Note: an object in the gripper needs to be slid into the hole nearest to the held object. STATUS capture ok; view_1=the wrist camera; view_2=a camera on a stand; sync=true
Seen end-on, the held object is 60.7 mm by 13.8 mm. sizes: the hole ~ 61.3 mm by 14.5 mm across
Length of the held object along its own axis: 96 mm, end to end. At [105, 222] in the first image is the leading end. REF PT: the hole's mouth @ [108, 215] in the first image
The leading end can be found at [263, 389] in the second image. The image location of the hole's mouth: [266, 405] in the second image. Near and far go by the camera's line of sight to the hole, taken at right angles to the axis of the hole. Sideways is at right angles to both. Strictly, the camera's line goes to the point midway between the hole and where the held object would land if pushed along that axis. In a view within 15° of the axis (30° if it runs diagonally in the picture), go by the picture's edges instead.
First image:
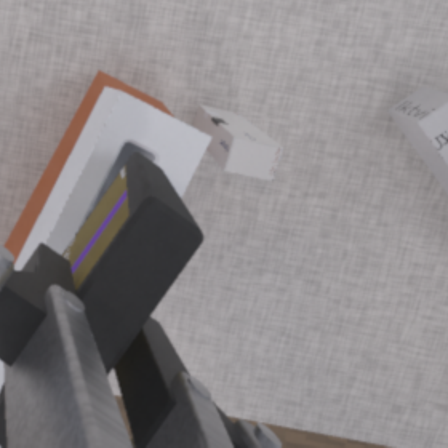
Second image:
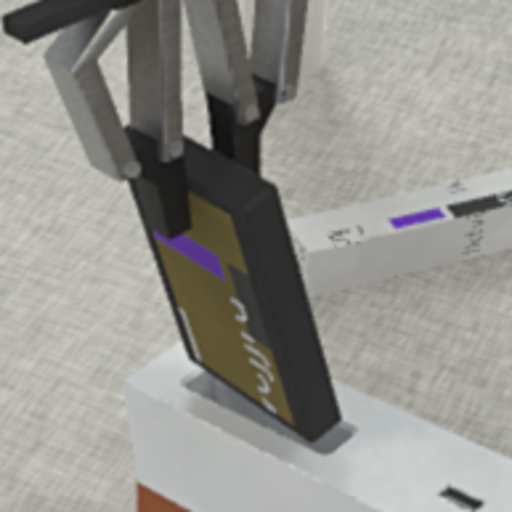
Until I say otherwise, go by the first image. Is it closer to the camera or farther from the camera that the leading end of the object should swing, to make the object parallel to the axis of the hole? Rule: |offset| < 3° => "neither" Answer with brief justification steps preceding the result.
Leading end at [105, 222]
50 mm back along its center line: [100, 263]
If it were straight, that would be at [133, 278]
The difference has a component of 26.8 px closer to the camera
At about 3.42 px/mm, that's 26.8 / 3.42 = 7.8 mm
Its back end leans asin(7.8 / 50) = 9° that way, so its leading end points farther from the camera
Final answer: closer
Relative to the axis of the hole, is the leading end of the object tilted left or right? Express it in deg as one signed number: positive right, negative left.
+8
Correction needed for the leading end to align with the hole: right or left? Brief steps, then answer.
Leading end at [105, 222], hole at [108, 215]
Gap along the axis ≈ 8.5 mm
Pushed straight in, it lands at [102, 216]
Its miss has a component of 6.0 px left
Scale that way ≈ 2.44 px/mm
Offset = 6.0 / 2.44 = 2.5 mm
Final answer: right
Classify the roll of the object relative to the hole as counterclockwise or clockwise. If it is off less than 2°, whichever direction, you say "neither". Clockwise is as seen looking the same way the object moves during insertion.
clockwise
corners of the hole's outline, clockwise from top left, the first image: [126, 140], [158, 156], [90, 289], [58, 274]
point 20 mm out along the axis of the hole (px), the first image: [117, 231]
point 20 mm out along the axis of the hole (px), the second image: [260, 354]
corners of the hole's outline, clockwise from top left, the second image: [181, 382], [211, 361], [356, 430], [326, 453]
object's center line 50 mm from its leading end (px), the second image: [227, 274]
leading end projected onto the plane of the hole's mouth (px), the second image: [265, 410]
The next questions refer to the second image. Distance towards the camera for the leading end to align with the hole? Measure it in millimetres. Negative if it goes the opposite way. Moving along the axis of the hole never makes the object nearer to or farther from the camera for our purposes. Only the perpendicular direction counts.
-2.5
